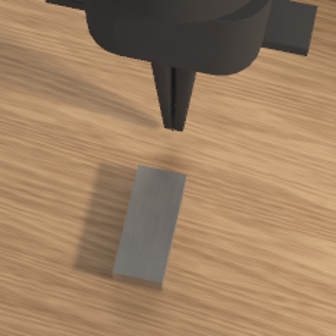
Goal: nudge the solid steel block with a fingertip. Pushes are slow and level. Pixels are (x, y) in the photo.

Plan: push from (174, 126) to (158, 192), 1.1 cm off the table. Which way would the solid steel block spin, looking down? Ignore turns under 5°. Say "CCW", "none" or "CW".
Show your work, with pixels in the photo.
In the photo, it goes mostly down.
The center of mass is at (150, 228).
The push's line passes through the center of mass.
Pushing down, through the center of mass, slides it with almost no turn.
Answer: none
